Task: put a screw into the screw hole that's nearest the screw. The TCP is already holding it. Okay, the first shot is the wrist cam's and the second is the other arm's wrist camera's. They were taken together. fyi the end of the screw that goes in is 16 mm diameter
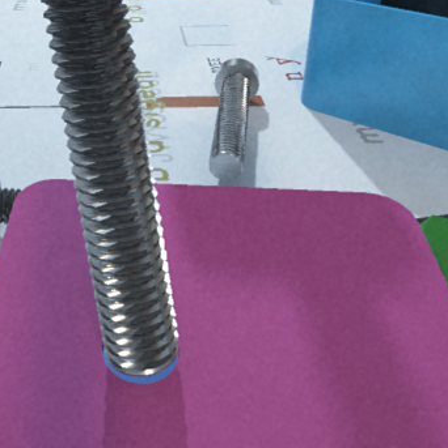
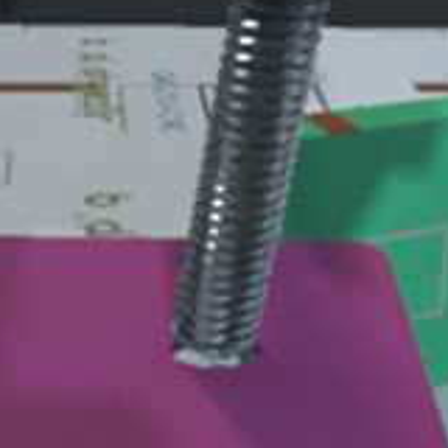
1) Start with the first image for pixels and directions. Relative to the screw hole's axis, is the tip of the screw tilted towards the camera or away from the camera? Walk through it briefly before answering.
If it were straight, the screw would be seen about 37° from end-on
It's seen about 50° from end-on
Its back end leans 50 - 37 = 13° away from the camera, so its tip points towards the camera
=> towards
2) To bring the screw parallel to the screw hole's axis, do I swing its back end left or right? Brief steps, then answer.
Tip at (142, 351)
50 mm back along its center line: (106, 137)
If it were straight, that would be at (144, 166)
The difference has a component of 39.2 px left
At about 5.46 px/mm, that's 39.2 / 5.46 = 7.2 mm
Its back end leans asin(7.2 / 50) = 8° that way, so its tip points right
=> right
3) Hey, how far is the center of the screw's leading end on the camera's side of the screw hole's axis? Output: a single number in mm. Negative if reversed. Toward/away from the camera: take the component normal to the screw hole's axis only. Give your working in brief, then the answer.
The first image: tip at (142, 351), screw hole at (140, 348)
The second image: tip at (213, 333), screw hole at (216, 348)
Let g be the gap along the axis, d the offset away from the first image's camera, and s the offset to the right in the first image
s ≈ 0.5 mm
In the first image it looks -0.6 mm out along the axis: 0.6 g + 0.8 d = -0.6
In the second image it looks 2.7 mm out along the axis: 0.92 g - 0.39 d - 0.01 s = 2.7
Solving: g = 2.0 mm, d = -2.2 mm
=> 2.2
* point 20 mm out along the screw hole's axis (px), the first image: (140, 284)
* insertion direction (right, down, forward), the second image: [-0.06, 0.95, 0.30]
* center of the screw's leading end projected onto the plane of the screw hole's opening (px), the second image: (213, 344)
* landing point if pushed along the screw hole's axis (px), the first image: (142, 357)
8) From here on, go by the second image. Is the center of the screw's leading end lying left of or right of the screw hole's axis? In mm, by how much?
left, 0.5 mm
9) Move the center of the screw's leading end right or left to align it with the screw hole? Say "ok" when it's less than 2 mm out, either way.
ok
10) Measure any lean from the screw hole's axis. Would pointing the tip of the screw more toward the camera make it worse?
No
